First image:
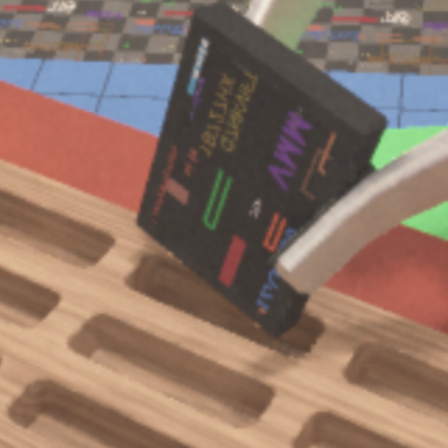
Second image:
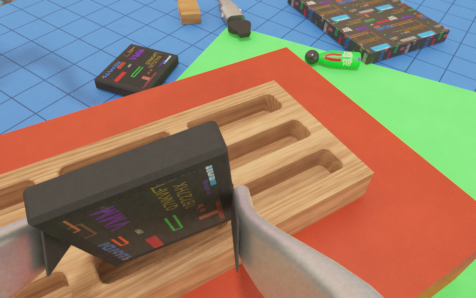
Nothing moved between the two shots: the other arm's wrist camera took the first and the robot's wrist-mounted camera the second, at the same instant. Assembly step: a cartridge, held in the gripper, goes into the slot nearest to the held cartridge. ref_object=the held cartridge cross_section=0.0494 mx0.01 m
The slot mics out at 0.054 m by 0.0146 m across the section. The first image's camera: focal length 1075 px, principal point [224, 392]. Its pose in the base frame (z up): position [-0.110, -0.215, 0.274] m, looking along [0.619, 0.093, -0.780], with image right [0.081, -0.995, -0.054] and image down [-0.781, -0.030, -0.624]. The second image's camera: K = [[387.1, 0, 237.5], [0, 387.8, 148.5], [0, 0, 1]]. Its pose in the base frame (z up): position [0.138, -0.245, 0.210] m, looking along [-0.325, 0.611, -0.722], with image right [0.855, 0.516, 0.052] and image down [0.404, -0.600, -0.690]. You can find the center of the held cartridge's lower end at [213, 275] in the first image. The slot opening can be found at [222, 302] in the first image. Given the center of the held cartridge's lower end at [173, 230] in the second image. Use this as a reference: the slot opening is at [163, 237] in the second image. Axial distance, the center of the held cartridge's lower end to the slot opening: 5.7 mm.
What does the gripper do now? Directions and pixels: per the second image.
Tilt the cartridge's upper end 9.1 deg right and 16.8 deg farther from the camera, pivoting on its lower end. Turn it 9.8 deg counterclockwise, as seen from its upper end. Move the cartridge 4.1 mm left. Then push it straight in.
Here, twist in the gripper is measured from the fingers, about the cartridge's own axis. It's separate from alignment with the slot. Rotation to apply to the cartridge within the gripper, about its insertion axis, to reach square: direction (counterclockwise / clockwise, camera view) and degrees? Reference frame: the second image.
clockwise, 20.2°
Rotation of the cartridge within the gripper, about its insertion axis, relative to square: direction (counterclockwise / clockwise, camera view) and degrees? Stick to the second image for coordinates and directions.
counterclockwise, 20.2°
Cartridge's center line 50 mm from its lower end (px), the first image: [273, 110]
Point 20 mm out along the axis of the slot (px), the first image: [217, 244]
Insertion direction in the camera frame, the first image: [0.05, 0.62, 0.78]
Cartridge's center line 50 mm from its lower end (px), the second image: [139, 186]
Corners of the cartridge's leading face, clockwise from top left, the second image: [112, 245], [226, 199], [233, 216], [117, 263]
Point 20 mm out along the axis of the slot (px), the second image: [159, 208]
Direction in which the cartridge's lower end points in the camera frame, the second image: [0.04, 0.43, 0.90]
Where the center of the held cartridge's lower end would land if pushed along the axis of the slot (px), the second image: [174, 238]
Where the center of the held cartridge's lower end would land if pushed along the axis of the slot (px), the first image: [215, 291]
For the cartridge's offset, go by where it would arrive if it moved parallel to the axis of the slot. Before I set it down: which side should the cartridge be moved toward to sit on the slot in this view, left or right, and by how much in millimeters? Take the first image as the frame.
Right, 1.5 millimeters
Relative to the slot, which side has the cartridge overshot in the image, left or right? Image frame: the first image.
Left
